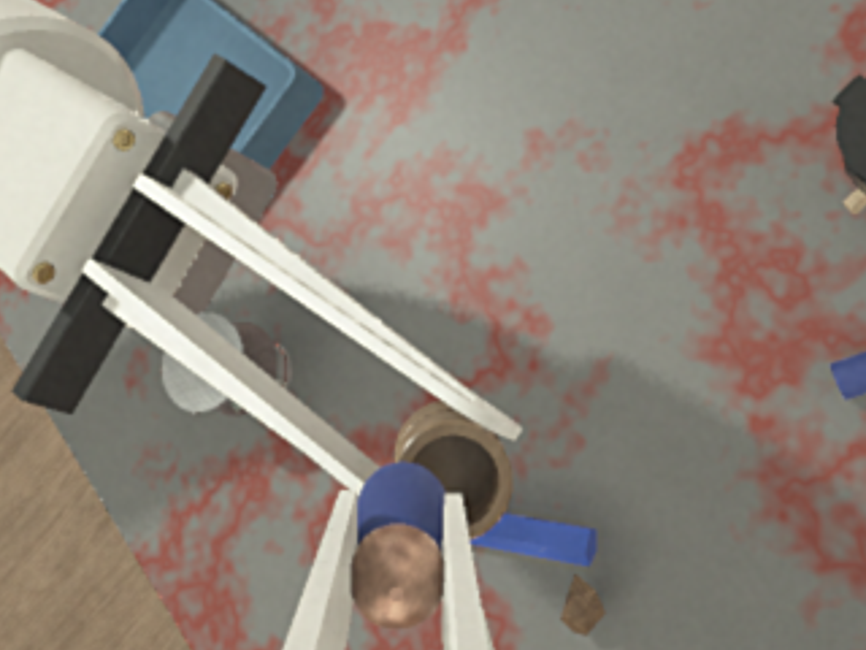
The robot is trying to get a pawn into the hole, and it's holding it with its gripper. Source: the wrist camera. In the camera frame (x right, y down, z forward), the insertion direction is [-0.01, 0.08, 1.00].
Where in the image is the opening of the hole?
(453, 481)

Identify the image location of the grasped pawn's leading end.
(402, 506)

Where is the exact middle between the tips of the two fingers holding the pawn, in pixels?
(400, 536)

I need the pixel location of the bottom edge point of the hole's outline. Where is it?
(453, 529)

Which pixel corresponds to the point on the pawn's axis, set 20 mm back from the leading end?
(399, 550)

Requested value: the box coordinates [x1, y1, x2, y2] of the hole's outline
[407, 435, 499, 528]

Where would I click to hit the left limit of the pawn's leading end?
(360, 506)

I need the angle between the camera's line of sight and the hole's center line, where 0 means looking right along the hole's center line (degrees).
12.1

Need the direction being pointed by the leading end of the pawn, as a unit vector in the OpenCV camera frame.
[0.01, 0.02, 1.00]

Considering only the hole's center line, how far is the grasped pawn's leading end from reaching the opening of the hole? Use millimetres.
Unclear from nearly end-on: probably 0 to 8 mm. A side view would settle it.

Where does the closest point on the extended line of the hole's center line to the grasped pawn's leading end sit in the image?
(453, 482)

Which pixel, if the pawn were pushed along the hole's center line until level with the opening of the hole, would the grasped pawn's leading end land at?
(402, 506)

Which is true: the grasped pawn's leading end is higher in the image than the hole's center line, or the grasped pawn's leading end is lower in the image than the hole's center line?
Lower

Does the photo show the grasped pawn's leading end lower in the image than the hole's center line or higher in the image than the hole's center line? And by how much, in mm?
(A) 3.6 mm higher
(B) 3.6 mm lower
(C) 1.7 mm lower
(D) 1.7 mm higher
B

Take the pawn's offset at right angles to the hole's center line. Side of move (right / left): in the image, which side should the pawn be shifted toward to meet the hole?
Right

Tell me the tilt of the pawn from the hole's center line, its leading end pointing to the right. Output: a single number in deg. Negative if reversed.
+1.0

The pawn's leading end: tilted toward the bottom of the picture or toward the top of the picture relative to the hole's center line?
Up

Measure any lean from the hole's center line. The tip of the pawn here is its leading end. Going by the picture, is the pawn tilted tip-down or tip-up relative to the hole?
tip-up

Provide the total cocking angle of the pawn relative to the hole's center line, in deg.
3.4
